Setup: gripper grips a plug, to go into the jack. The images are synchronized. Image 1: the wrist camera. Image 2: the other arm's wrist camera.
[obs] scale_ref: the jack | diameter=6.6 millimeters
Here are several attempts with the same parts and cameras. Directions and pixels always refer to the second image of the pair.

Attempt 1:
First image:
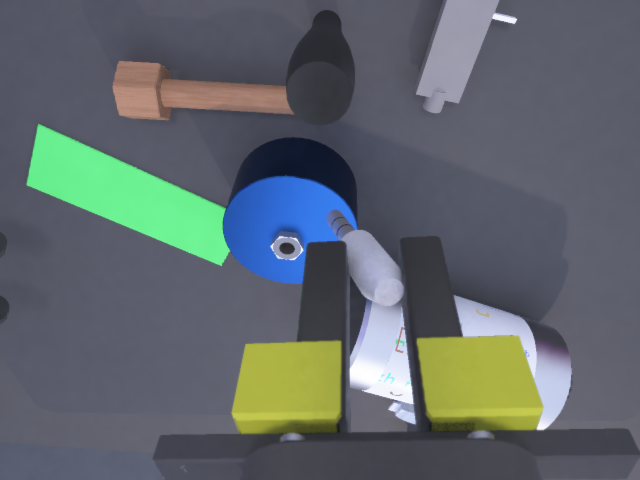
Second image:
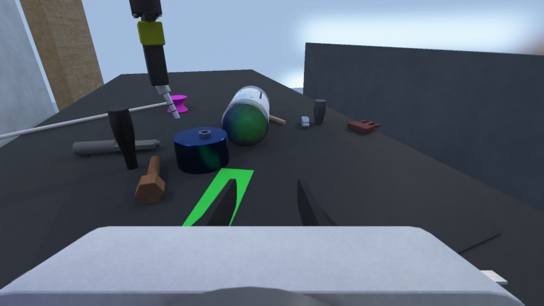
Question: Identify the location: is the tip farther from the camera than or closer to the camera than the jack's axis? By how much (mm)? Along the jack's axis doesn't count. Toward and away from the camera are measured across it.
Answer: farther, 18.5 mm
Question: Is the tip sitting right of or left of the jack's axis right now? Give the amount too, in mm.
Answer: left, 26.0 mm

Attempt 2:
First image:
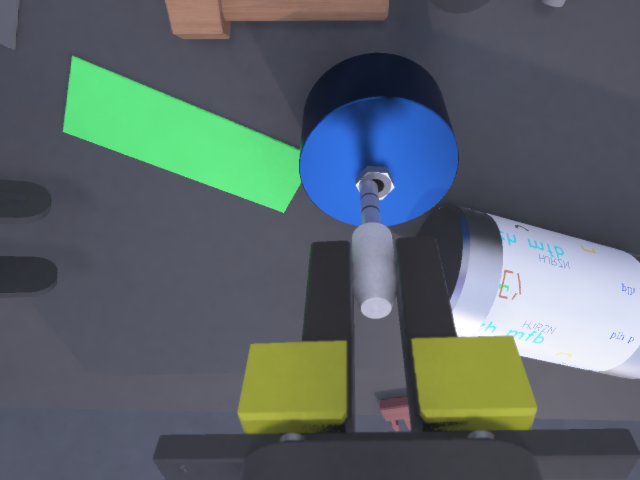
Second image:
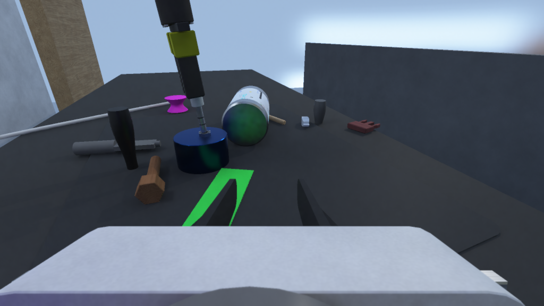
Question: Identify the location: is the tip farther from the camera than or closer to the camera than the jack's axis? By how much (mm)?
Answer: closer, 2.4 mm
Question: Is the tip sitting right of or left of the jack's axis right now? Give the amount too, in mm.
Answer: left, 0.4 mm

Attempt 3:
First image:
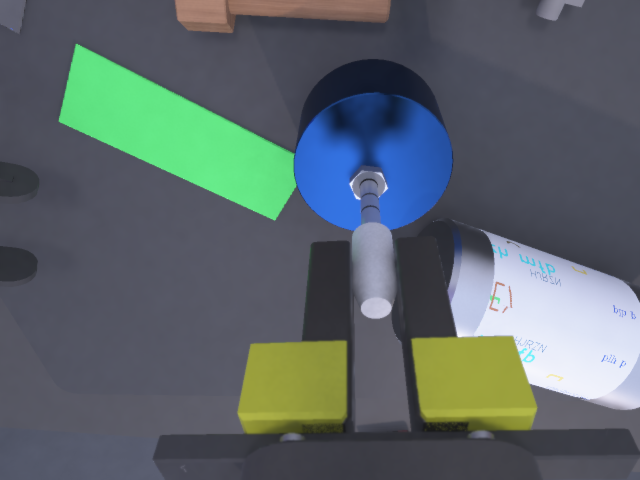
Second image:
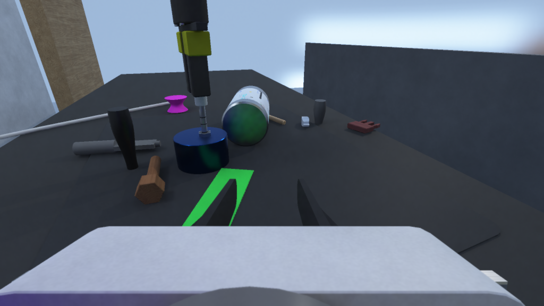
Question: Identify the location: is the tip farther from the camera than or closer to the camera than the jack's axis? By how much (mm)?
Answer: 0.0 mm
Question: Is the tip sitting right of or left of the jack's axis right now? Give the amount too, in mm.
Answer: 0.0 mm

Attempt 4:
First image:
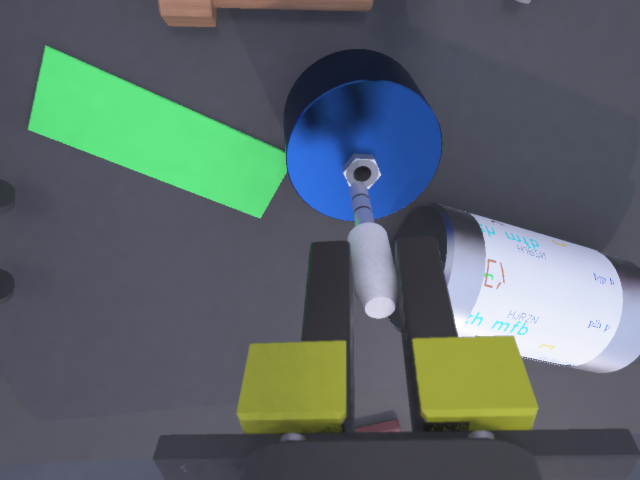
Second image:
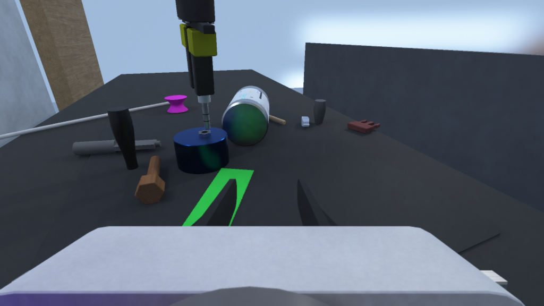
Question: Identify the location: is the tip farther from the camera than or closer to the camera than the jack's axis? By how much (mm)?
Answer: closer, 1.7 mm
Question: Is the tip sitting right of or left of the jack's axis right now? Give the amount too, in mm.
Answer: right, 3.3 mm

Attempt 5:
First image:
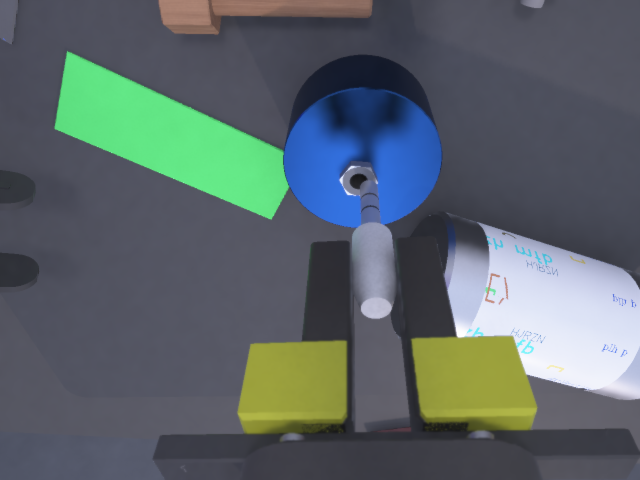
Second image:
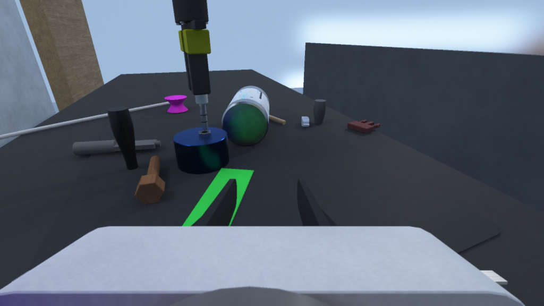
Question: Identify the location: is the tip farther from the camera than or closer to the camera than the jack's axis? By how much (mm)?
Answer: farther, 3.6 mm
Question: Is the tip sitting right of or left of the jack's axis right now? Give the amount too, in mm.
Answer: right, 0.9 mm
